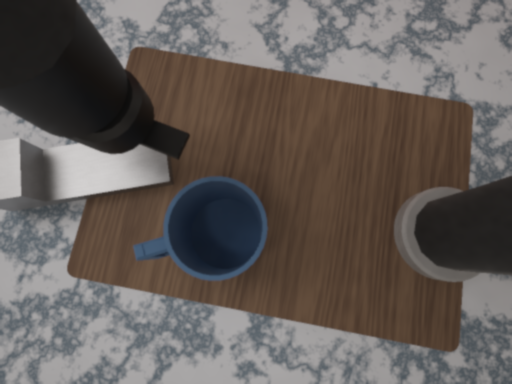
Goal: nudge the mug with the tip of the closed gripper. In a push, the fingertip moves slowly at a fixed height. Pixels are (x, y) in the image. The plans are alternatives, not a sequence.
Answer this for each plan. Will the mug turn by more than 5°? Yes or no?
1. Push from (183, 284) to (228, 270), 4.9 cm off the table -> Yes
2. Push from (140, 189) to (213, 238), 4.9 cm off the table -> Yes
